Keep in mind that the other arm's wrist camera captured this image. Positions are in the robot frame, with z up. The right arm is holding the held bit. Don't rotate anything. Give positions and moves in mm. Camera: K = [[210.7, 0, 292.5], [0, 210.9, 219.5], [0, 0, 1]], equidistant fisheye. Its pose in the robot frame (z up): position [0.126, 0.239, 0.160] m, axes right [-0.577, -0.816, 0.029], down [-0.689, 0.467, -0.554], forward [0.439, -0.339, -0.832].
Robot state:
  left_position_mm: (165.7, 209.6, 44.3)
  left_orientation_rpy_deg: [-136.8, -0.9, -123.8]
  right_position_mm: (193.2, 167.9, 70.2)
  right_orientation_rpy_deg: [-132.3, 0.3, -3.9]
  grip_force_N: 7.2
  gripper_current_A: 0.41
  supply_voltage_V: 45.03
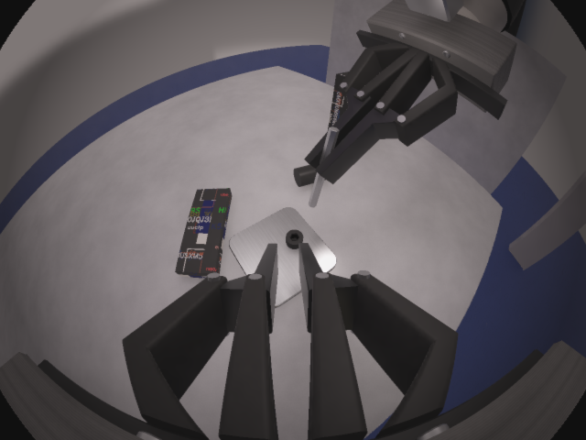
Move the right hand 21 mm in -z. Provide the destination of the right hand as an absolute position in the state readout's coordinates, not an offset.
(193.2, 167.9, 49.2)
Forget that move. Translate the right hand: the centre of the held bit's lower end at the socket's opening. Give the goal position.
(190.1, 184.6, 44.7)
